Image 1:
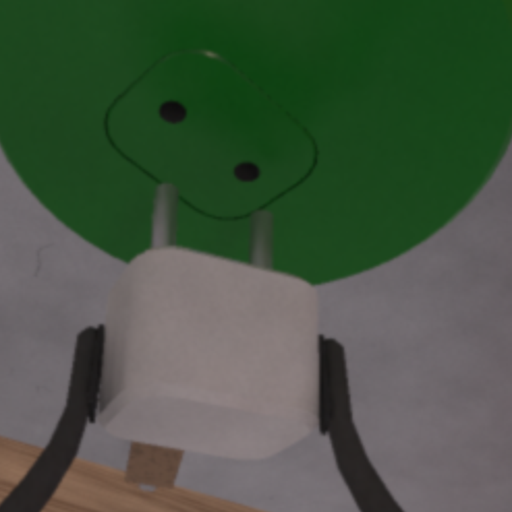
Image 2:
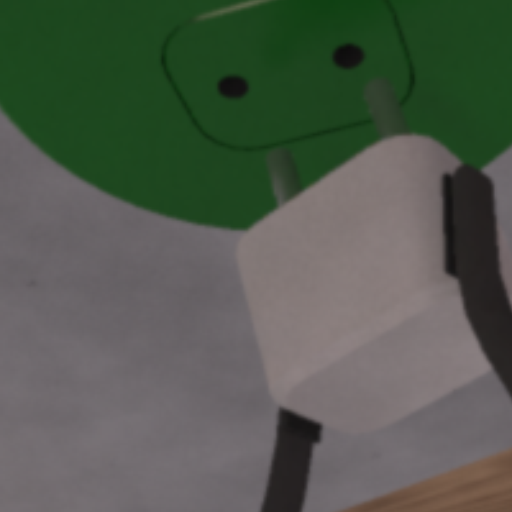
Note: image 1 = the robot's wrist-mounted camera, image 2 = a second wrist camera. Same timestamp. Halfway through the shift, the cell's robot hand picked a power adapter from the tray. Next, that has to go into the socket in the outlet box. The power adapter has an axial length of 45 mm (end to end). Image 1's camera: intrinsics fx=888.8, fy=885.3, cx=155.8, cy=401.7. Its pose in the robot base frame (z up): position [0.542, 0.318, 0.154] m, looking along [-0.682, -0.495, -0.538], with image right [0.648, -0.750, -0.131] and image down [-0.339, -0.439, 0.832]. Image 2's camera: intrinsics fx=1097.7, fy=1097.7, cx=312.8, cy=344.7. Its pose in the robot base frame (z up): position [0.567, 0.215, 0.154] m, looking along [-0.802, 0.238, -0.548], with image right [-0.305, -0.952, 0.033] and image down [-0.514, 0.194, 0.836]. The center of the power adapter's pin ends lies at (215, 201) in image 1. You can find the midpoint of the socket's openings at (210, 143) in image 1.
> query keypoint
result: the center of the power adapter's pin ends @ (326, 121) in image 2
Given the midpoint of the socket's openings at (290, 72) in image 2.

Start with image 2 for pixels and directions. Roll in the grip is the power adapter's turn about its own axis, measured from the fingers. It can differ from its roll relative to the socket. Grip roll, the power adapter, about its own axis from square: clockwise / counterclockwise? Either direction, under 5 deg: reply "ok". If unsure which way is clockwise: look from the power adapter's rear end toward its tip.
Clockwise

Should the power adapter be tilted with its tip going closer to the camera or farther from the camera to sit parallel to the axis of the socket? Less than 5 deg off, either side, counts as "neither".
neither

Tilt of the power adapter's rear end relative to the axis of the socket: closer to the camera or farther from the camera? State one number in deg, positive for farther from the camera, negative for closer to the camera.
3

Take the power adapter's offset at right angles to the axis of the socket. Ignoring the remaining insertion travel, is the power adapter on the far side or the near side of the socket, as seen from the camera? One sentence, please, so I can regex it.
It is on the far side.

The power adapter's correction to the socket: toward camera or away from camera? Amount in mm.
Toward camera, 1 mm.

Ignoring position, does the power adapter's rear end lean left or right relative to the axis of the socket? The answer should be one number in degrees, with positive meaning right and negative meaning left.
12

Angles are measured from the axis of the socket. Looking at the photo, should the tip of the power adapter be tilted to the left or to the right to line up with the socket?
To the right.

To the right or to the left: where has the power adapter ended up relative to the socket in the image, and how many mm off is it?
To the right, 5 mm

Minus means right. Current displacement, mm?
-5 mm

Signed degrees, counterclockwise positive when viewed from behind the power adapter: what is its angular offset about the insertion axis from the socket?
+19

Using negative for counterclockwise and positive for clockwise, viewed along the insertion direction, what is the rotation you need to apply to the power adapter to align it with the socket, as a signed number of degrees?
+19°

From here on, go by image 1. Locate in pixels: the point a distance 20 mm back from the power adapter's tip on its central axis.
(211, 298)

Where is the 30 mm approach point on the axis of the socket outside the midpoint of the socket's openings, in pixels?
(193, 264)

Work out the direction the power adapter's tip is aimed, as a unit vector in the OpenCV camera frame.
[0.06, -0.93, 0.37]

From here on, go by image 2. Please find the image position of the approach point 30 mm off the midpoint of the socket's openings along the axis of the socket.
(294, 220)

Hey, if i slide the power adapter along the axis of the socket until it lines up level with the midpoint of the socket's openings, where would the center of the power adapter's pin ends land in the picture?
(323, 75)

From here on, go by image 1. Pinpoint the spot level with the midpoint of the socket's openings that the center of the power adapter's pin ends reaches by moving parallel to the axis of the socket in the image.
(220, 164)

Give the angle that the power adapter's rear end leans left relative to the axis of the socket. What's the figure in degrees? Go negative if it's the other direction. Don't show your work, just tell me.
-5

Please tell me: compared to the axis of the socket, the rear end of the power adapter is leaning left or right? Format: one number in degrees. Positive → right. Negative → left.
5
